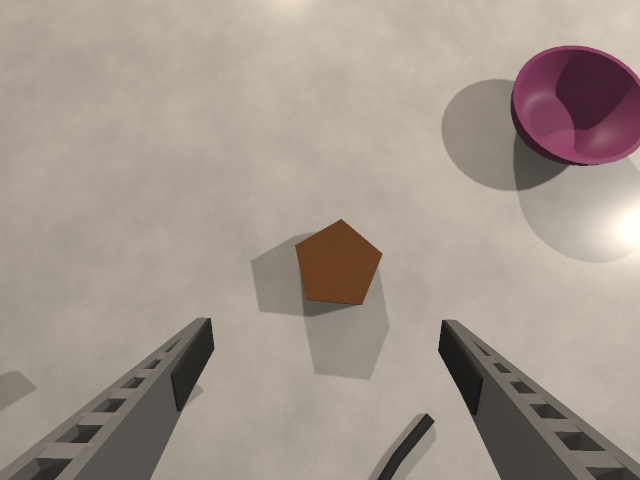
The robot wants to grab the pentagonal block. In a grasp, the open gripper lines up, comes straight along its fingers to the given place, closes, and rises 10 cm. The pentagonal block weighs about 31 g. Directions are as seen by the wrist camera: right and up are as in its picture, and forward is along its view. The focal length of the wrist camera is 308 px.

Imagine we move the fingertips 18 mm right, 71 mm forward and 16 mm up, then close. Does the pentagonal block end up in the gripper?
Yes

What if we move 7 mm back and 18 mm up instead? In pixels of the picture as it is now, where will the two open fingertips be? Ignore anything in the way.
[205, 286] and [448, 288]

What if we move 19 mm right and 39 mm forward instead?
[279, 309] and [448, 310]

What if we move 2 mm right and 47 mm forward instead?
[248, 306] and [408, 307]

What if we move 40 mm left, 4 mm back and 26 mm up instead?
[96, 262] and [329, 263]
